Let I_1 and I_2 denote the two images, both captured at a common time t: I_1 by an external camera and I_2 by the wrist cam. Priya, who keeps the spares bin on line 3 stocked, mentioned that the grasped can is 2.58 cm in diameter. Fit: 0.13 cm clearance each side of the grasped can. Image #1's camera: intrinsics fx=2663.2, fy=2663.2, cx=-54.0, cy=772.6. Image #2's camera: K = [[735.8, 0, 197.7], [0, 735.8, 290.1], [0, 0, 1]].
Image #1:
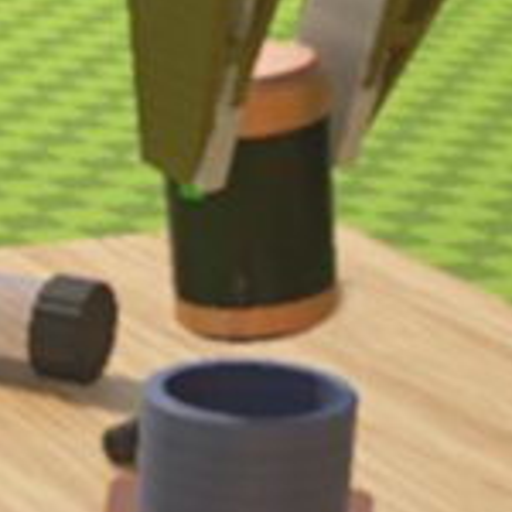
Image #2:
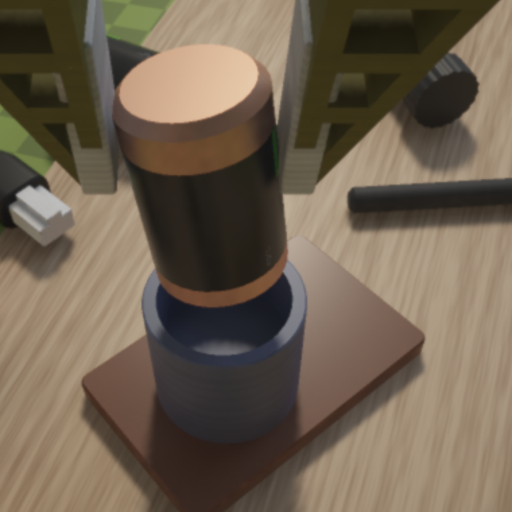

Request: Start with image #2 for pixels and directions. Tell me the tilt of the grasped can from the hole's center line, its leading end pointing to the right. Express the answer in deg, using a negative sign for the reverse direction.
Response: 6.0
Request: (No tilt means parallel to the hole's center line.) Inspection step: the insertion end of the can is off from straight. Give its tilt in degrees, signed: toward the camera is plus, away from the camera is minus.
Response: 4.7°
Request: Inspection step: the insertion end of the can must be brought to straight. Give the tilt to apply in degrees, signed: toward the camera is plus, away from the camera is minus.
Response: -4.7°
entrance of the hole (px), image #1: (250, 389)
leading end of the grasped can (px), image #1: (257, 321)
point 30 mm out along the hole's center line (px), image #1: (264, 201)
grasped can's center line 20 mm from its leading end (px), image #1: (249, 195)
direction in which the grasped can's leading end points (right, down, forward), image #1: [0.12, 0.88, 0.46]
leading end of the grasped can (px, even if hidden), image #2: (222, 263)
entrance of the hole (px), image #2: (223, 297)
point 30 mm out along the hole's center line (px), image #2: (219, 193)
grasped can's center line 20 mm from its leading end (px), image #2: (207, 184)
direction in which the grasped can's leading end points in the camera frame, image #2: [0.16, 0.67, 0.72]
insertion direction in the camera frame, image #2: [0.05, 0.62, 0.79]
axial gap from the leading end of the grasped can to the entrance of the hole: 1.12 cm
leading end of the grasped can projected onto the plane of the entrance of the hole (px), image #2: (223, 298)
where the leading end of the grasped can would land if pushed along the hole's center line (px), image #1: (252, 389)
